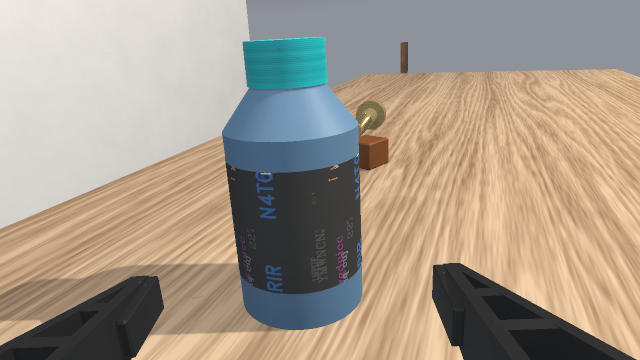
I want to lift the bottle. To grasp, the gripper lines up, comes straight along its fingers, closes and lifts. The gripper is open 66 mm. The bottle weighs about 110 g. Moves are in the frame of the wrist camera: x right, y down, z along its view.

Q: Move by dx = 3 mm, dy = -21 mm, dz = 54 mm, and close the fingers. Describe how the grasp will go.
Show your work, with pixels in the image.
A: Open fingertips: [222, 196] and [401, 188]
Their height above the table: 45 mm
Way in: clear.
The fingers overlap it by 20 mm from their tips.
Width at the pads: 46 mm
Once gripped, the pads press on it about 15° from head-on.
Weight: about 110 g
Center of mass: [295, 195]
The pads can hold that.
Answer: It's held firmly, and lifts cleanly.
